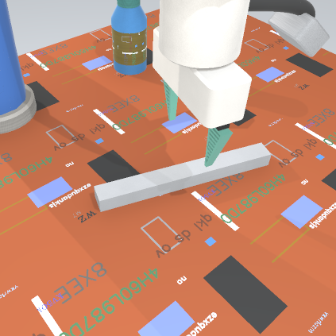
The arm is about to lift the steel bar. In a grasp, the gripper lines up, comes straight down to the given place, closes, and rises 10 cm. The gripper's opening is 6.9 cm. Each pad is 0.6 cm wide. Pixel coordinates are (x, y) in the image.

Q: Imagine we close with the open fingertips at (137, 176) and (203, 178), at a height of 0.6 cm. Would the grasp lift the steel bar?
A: No
